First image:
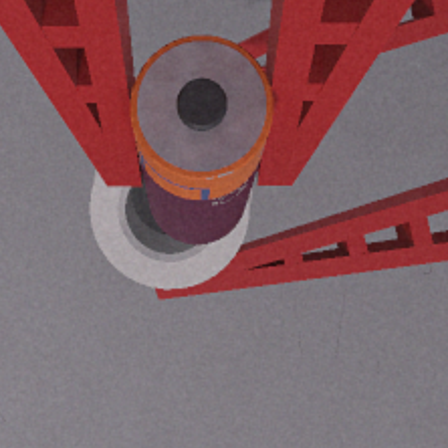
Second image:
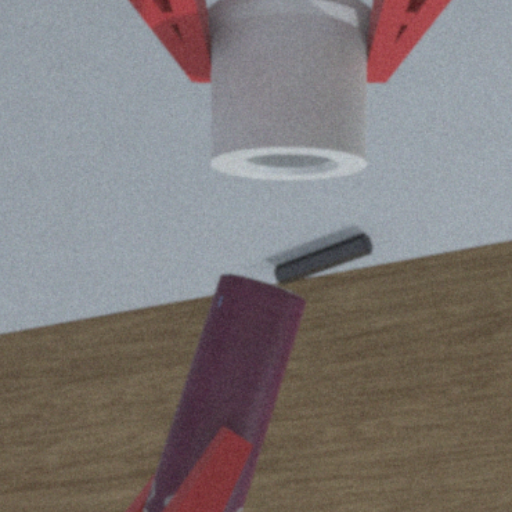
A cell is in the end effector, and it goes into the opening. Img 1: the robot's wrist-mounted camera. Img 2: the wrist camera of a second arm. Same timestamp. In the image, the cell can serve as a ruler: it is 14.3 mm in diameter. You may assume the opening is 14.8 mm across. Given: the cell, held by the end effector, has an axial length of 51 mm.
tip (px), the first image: (197, 195)
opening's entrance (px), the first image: (169, 210)
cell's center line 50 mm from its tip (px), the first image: (201, 106)
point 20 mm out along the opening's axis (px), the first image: (166, 231)
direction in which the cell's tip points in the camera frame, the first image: [0.02, -0.03, 1.00]
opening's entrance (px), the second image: (288, 165)
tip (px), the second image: (264, 287)
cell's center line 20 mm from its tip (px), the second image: (225, 409)
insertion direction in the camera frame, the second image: [0.01, -1.00, 0.08]
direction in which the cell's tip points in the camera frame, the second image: [0.30, -0.94, 0.16]
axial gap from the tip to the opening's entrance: 21 mm
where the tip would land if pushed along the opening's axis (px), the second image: (265, 157)
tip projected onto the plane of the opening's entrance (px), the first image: (197, 178)

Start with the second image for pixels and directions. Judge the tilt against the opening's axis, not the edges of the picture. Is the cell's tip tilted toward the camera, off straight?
No.

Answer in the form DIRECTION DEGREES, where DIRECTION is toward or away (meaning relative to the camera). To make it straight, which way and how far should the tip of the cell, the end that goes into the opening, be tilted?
toward 5

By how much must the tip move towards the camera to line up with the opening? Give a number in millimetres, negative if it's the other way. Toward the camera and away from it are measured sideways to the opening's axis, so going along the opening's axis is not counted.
-6

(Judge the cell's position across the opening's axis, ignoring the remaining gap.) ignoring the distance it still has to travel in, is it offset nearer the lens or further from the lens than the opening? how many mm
nearer the lens, 6 mm

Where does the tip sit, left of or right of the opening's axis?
left

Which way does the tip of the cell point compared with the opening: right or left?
Right

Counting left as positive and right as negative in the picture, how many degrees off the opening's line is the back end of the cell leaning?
17°
